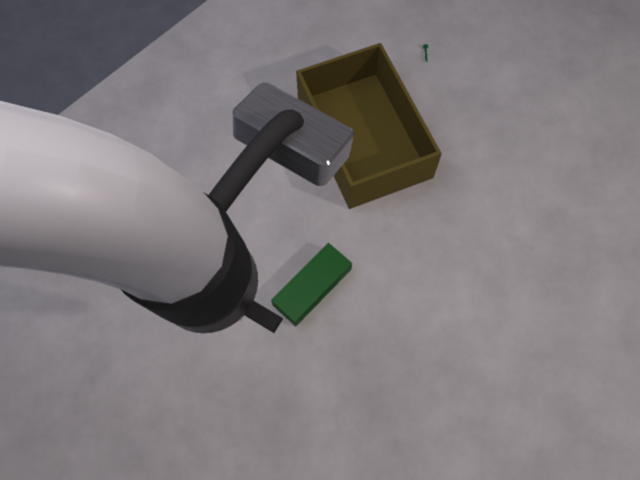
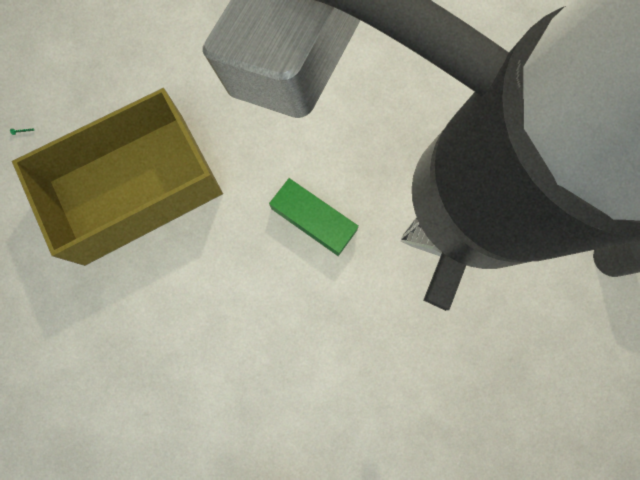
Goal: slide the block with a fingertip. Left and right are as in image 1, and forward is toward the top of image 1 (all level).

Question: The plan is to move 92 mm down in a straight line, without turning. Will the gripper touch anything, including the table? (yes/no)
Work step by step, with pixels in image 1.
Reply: Path of the gripper's tip: (240, 314) to (252, 340)
Height above the table: 123 mm to 31 mm
Nothing is in the way.
Answer: no
